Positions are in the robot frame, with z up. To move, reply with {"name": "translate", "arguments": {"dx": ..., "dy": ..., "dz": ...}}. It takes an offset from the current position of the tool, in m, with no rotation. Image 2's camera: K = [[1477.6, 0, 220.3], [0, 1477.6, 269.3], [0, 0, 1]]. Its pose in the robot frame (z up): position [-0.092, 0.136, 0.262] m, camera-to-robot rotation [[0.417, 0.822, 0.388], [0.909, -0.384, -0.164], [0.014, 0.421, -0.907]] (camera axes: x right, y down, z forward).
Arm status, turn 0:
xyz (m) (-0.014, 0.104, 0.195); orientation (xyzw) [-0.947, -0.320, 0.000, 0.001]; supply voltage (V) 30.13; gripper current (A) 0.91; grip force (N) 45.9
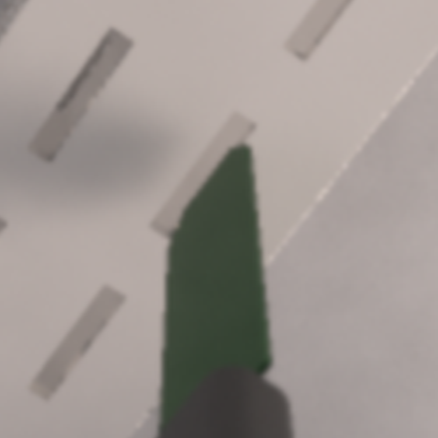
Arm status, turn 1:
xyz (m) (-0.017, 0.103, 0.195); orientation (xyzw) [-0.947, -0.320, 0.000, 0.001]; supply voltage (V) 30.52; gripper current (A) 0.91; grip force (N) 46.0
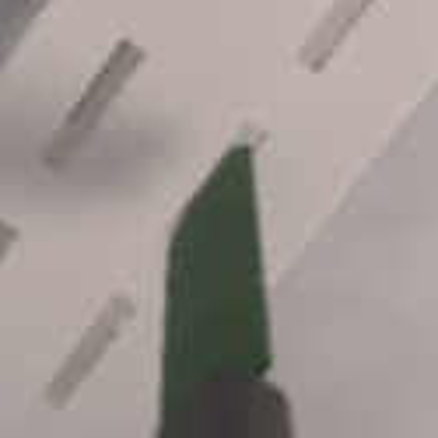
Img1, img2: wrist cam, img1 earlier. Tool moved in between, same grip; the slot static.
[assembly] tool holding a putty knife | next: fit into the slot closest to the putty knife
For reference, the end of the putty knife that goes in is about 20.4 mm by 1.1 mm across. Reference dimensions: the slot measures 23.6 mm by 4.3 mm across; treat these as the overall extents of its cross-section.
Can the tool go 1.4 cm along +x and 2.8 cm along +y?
{"name": "translate", "arguments": {"dx": 0.014, "dy": 0.028, "dz": 0.000}}
